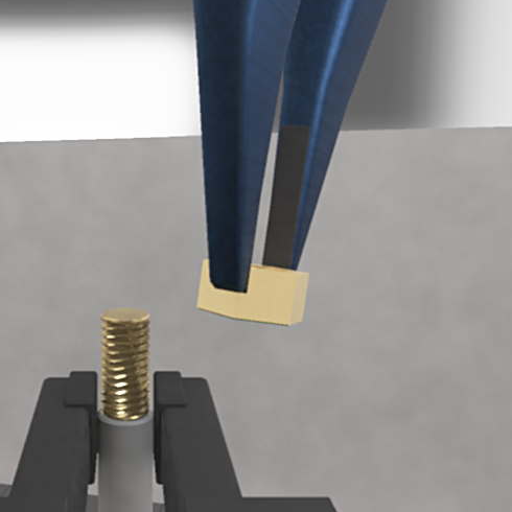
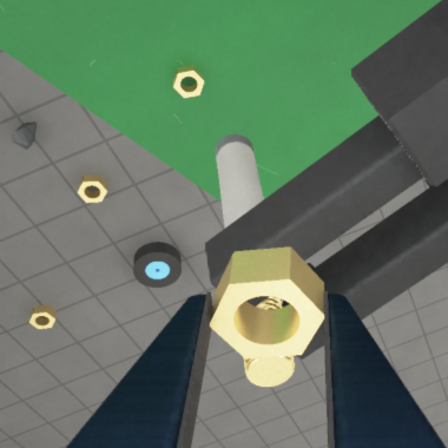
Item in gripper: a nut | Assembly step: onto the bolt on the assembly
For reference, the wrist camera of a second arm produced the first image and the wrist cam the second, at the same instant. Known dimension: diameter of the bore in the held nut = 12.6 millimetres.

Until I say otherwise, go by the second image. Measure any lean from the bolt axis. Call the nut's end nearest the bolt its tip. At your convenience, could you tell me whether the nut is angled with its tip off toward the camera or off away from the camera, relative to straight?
Away
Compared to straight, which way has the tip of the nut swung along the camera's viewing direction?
Away from the camera
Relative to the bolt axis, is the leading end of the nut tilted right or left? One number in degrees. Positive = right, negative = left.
+9
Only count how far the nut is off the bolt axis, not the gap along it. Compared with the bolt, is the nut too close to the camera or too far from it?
Too close
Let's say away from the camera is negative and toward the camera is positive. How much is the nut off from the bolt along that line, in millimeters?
+31 mm
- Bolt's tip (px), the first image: (125, 313)
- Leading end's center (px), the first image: (249, 315)
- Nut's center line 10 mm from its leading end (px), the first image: (256, 267)
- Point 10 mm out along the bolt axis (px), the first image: (125, 272)
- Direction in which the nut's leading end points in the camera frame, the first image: [-0.13, 0.99, 0.04]
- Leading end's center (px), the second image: (269, 286)
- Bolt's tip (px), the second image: (270, 371)
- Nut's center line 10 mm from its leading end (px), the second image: (266, 320)
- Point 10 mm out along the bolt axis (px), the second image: (276, 406)
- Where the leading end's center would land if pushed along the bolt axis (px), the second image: (266, 272)
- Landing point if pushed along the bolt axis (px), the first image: (248, 335)
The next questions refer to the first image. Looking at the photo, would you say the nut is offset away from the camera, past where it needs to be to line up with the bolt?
No
